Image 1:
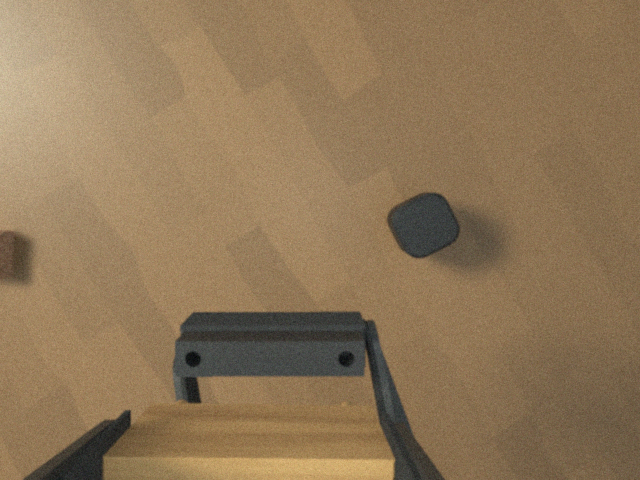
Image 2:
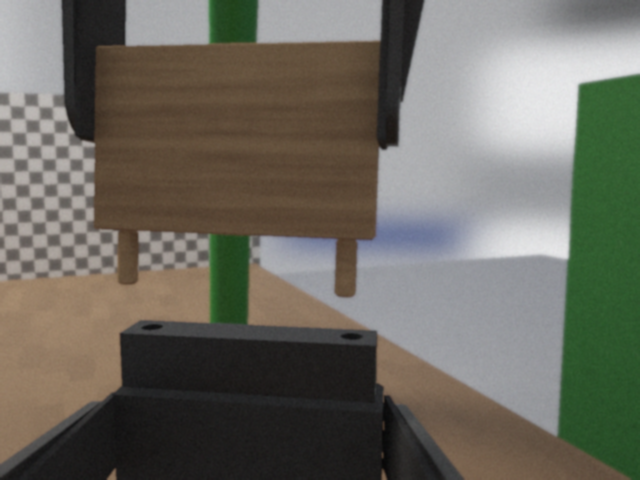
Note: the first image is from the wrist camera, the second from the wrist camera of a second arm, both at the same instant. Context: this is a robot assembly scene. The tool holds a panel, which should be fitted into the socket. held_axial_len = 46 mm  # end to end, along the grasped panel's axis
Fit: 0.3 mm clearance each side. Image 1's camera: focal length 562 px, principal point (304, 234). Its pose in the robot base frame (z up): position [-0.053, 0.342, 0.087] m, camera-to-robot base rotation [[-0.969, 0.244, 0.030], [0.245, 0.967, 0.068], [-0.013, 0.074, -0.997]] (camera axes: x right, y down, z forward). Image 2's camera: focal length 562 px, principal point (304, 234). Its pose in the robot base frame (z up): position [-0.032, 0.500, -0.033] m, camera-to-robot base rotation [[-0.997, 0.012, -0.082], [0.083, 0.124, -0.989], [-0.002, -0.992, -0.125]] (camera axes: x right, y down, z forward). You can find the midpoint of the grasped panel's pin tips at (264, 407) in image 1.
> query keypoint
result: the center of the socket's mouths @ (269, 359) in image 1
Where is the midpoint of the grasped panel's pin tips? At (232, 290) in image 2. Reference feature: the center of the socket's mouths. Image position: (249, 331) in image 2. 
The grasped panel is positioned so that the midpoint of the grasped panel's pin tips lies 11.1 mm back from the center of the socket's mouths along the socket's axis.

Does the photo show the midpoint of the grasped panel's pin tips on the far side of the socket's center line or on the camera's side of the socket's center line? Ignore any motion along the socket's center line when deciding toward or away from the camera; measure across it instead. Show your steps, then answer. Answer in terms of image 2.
Image 2: leading end at (232, 290), socket at (249, 331)
Image 1: leading end at (264, 407), socket at (269, 359)
Let g be the gap along the axis, d the offset away from image 2's camera, and s the offset to the right in image 2
s ≈ -3.2 mm
In image 2 it looks 7.9 mm out along the axis: 0.96 g + 0.29 d = 7.9
In image 1 it looks 12.4 mm out along the axis: 0.3 g - 0.83 d - 0.48 s = 12.4
Solving: g = 11.0 mm, d = -9.1 mm
Answer: camera's side

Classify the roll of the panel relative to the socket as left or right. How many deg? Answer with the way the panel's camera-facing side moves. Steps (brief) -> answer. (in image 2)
Across its leading end, its midline runs from (118, 283) to (355, 297)
Matched to the socket, that would run from (117, 283) to (355, 296)
So it's rolled about 1° left
Answer: 1° left

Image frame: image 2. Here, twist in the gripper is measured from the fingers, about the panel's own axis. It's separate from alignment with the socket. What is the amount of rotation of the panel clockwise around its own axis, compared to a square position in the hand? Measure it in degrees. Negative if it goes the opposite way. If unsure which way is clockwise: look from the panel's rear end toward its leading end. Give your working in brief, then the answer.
Across its leading end, its midline runs from (118, 283) to (355, 297)
Square in the fingers, that would run from (118, 283) to (355, 297)
So it's rolled about 0°
Answer: 0

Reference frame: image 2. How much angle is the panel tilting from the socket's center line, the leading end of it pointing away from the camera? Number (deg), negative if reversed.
-5
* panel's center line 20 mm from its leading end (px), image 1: (259, 433)
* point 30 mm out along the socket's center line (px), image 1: (259, 398)
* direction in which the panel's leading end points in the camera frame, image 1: [-0.01, 0.01, 1.00]
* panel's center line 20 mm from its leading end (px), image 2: (235, 185)
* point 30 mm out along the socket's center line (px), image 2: (246, 189)
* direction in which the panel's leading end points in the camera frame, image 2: [-0.03, 1.00, 0.04]
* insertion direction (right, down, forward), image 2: [0.00, 0.99, 0.13]
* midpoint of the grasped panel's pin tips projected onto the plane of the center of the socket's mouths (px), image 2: (233, 346)
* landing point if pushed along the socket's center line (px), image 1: (267, 392)
